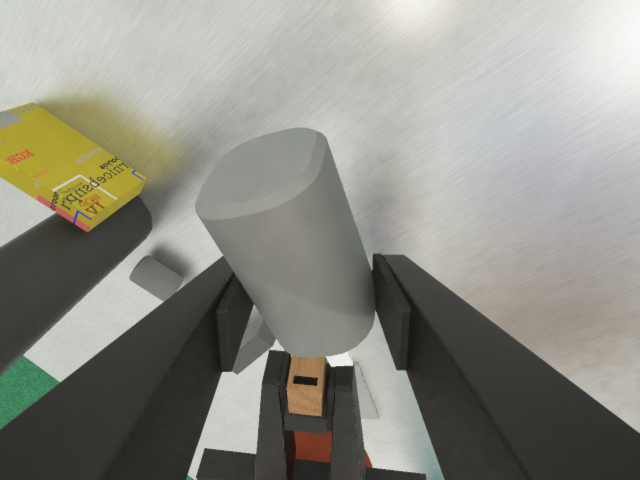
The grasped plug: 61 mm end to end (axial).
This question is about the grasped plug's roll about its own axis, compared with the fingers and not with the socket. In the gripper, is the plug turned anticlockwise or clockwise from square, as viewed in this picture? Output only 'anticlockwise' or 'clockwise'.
clockwise
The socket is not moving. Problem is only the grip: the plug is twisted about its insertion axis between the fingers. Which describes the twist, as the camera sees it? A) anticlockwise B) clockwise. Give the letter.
B
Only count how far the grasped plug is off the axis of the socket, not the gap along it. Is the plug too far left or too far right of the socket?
right
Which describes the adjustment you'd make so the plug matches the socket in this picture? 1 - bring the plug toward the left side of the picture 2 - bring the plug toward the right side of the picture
1
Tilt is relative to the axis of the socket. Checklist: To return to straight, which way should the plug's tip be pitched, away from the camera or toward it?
The tip should be pitched 2.1° away from the camera.
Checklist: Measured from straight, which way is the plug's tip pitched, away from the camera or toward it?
The tip is pitched 2.1° toward the camera.
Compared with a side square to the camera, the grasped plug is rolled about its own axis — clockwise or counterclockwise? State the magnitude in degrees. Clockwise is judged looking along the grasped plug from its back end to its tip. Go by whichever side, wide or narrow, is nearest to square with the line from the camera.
26.1° clockwise
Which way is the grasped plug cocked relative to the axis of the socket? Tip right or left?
Right
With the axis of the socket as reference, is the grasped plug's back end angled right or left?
Left
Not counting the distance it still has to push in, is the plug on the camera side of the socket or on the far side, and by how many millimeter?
On the camera side, 3 mm.
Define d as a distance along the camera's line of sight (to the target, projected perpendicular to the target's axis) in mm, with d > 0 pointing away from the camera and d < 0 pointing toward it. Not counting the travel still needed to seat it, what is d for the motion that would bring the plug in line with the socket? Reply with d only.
3
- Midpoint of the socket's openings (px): (307, 362)
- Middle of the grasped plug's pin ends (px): (344, 344)
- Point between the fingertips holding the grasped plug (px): (313, 276)
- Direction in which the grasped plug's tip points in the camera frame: [0.32, 0.75, 0.58]
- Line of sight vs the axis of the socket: 30.9°
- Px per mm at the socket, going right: 3.1
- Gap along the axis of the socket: 16 mm
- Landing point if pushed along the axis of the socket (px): (342, 372)
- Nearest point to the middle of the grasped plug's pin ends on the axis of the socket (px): (307, 333)
